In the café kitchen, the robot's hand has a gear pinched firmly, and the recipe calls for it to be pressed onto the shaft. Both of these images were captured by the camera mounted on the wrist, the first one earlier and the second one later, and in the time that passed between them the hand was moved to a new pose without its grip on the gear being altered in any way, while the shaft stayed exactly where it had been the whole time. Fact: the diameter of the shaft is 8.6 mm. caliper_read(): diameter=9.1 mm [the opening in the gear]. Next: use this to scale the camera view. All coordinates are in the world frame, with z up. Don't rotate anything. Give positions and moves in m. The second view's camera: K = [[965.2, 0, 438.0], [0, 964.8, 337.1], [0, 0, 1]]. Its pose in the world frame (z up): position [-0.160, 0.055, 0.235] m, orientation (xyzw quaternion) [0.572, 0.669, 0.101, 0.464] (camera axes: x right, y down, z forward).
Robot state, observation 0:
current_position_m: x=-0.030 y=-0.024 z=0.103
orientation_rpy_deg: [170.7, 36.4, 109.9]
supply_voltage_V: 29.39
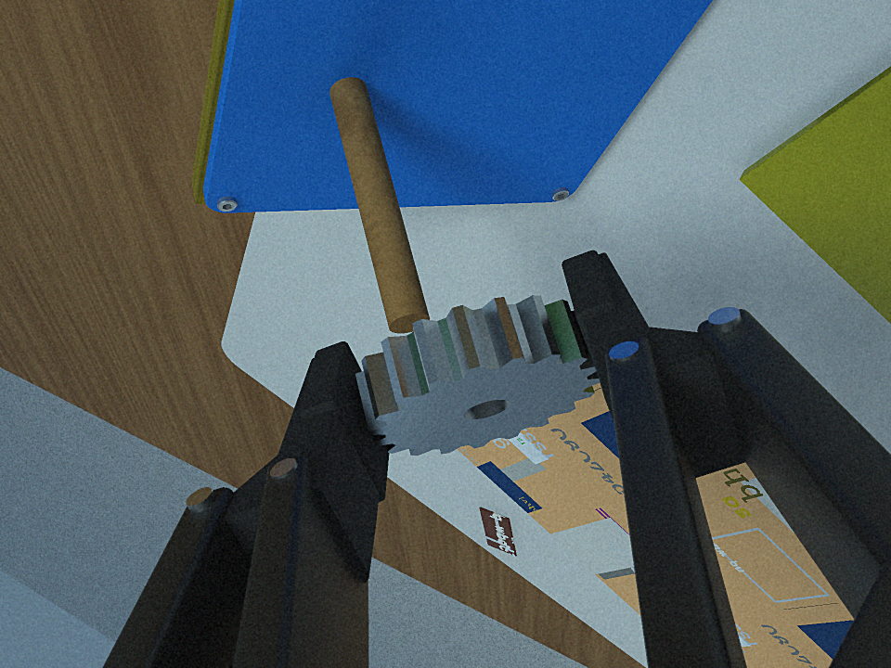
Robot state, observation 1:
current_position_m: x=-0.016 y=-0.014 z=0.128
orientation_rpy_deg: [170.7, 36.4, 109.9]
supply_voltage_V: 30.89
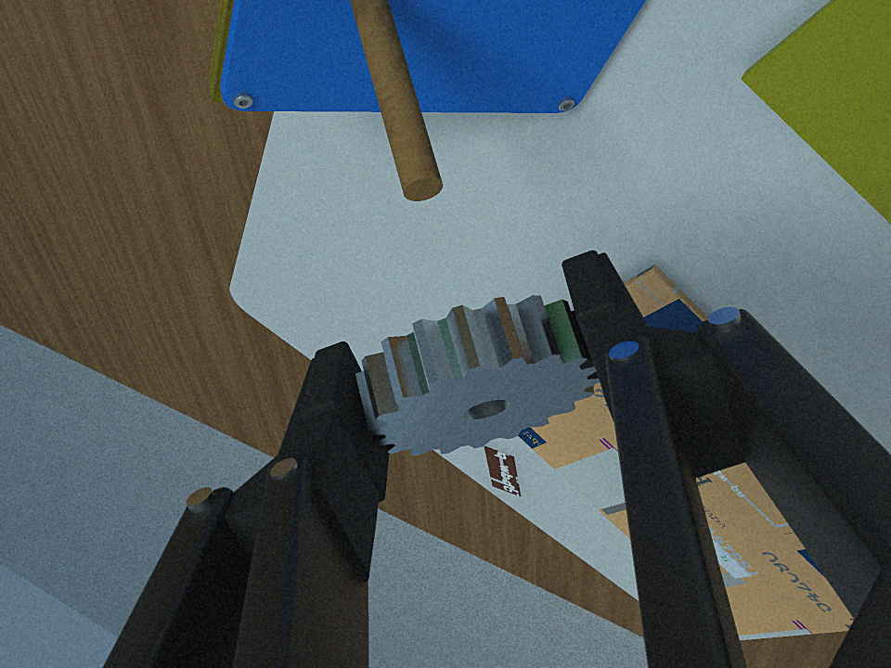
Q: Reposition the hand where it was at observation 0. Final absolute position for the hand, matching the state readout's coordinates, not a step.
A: x=-0.030 y=-0.024 z=0.103

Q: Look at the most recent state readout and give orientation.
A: [170.7, 36.4, 109.9]

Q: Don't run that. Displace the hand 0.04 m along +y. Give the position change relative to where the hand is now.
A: x=0.000 y=0.040 z=0.000
